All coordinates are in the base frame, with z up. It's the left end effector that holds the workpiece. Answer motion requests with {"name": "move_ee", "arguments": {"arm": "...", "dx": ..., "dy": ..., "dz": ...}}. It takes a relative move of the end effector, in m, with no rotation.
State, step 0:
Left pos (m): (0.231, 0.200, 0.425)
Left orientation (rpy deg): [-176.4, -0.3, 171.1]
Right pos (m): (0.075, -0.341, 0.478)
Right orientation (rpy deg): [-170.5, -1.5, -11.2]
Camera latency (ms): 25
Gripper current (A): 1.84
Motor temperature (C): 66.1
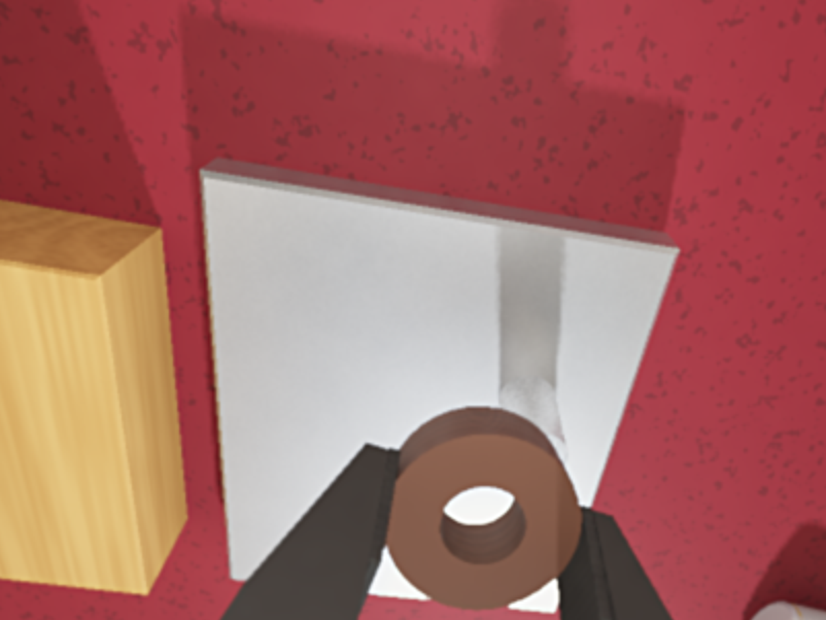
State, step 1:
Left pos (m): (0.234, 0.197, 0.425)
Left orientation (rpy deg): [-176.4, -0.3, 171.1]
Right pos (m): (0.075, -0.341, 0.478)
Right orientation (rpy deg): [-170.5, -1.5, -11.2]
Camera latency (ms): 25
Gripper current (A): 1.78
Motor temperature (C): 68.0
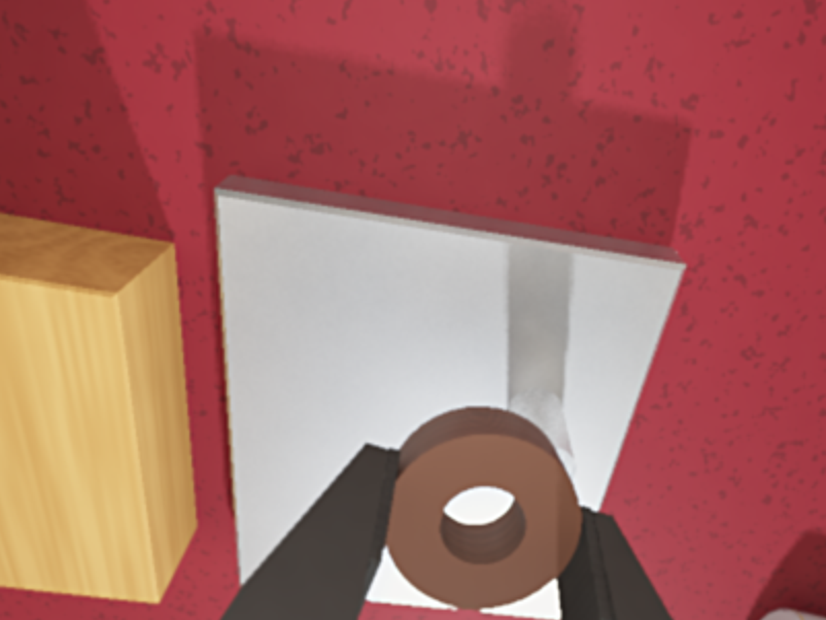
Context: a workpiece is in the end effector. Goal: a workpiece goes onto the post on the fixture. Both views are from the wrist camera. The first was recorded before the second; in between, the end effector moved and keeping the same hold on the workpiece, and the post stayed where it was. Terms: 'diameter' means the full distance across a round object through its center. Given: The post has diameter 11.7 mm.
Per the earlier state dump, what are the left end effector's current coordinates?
(0.234, 0.197, 0.425)
